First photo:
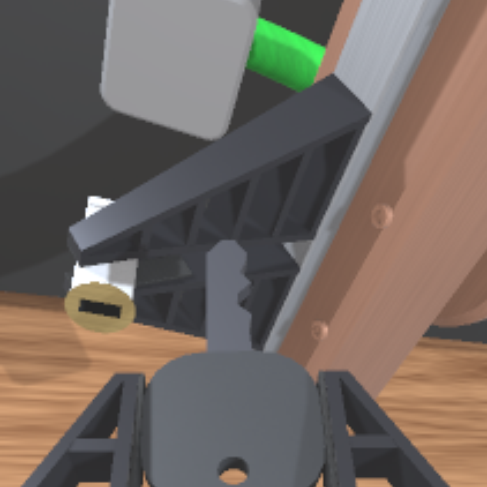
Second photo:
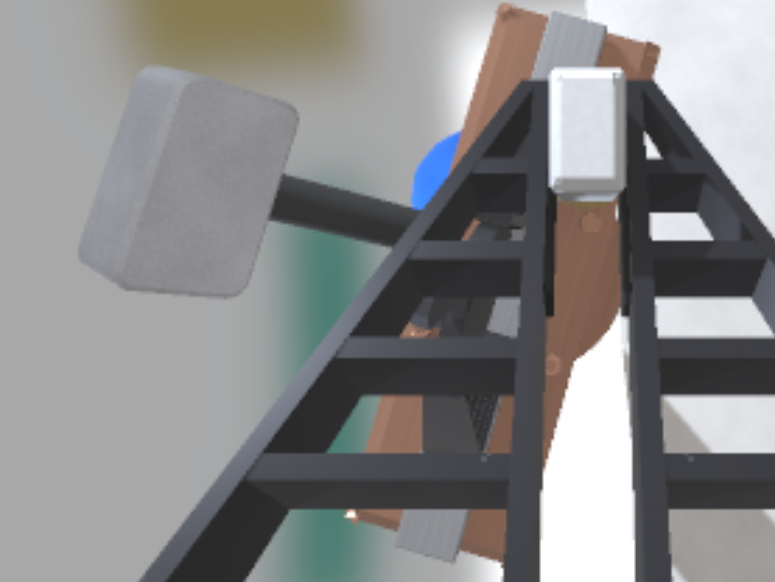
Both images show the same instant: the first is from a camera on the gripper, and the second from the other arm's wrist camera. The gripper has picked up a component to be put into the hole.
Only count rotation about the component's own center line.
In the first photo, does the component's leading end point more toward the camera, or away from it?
away
